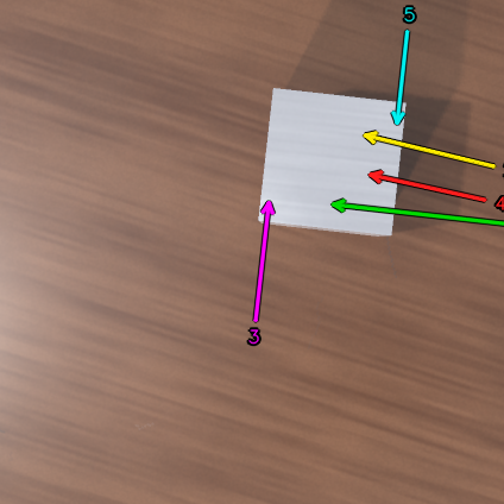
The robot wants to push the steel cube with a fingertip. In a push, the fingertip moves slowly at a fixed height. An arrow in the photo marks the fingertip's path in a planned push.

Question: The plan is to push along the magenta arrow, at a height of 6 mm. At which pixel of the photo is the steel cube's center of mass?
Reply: [328, 167]

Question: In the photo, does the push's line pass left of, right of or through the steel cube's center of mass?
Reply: Left of it

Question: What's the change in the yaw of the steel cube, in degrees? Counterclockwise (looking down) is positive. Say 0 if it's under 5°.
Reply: -16
